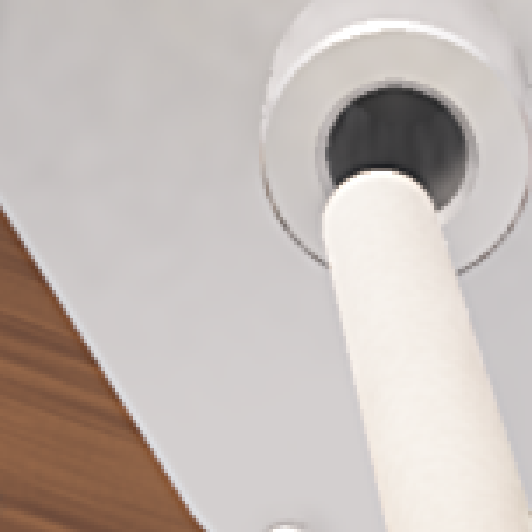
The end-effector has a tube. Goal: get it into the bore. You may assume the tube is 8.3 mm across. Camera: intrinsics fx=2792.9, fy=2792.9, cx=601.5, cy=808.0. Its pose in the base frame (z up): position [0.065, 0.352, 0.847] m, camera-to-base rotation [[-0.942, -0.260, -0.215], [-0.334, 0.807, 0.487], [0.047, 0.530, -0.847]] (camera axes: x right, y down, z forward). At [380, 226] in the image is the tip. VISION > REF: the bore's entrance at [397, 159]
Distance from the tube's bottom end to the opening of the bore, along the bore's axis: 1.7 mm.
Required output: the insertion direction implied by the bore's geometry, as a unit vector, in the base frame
[0.00, 0.00, -1.00]
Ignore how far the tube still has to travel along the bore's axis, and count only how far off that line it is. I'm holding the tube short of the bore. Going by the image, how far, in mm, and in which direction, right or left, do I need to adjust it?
1.0 mm, right
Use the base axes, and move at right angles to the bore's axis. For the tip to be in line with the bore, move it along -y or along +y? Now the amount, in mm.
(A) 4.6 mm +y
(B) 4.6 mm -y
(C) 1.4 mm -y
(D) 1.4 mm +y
B
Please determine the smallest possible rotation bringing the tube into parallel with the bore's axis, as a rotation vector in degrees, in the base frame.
[-2, 6, 0]
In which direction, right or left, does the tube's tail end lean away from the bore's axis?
Right
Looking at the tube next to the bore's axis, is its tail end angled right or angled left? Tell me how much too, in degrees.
Right, 6°
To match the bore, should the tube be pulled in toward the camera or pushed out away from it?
Pulled in
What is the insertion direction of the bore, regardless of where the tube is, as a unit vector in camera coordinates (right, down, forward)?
[-0.05, -0.53, 0.85]
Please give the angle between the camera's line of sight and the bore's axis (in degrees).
19°
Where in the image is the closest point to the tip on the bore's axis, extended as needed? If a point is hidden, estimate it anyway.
[396, 167]
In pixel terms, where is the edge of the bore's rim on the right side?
[468, 164]
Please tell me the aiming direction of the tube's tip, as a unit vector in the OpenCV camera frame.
[-0.16, -0.52, 0.84]
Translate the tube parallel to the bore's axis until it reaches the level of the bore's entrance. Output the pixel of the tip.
[380, 218]
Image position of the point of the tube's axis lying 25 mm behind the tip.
[416, 361]
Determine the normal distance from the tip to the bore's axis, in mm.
4.6 mm
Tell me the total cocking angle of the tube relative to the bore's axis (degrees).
6°
